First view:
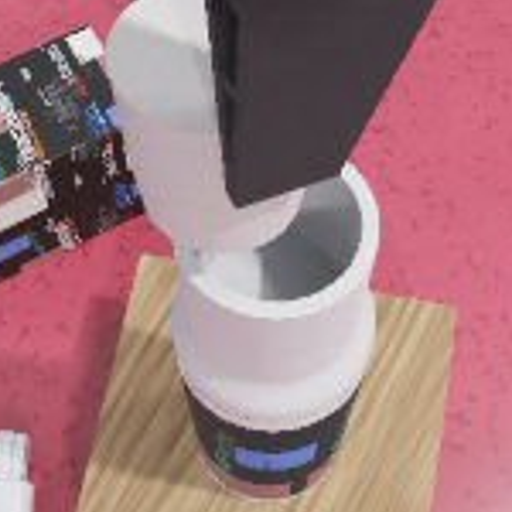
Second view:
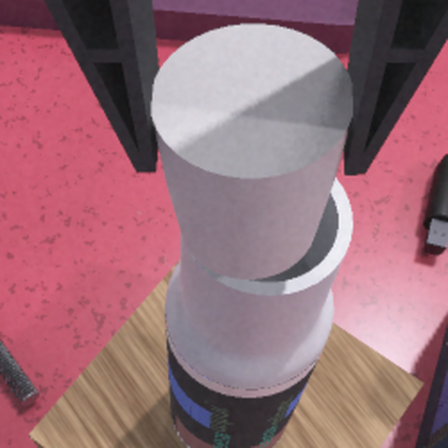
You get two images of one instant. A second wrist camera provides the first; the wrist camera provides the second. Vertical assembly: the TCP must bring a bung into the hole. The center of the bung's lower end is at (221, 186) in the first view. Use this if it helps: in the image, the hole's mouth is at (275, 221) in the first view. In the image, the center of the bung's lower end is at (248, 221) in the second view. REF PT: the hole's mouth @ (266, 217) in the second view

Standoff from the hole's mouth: 9 mm
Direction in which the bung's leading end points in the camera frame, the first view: [0.05, 0.41, 0.91]
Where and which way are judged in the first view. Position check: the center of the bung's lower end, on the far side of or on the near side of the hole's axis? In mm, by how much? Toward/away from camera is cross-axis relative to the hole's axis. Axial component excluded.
1 mm to the far side
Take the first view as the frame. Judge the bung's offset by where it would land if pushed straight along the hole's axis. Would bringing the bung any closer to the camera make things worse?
No
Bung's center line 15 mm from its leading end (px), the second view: (249, 158)
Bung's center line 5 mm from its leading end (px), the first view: (221, 163)
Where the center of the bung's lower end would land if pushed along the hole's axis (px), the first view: (224, 217)
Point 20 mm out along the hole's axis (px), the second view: (280, 145)
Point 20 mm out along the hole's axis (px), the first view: (276, 144)
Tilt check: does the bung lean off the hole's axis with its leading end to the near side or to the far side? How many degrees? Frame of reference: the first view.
5.2° to the near side
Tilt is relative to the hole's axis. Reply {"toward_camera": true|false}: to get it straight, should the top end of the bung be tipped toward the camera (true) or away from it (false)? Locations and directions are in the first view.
{"toward_camera": true}
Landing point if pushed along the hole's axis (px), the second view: (244, 248)
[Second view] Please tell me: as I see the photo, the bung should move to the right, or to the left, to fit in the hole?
To the right
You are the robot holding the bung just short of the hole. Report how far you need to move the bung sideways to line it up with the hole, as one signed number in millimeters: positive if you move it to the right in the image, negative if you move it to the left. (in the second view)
+3 mm
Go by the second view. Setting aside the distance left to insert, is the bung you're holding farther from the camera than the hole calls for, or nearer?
Nearer
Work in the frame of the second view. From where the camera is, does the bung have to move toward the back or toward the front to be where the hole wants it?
back
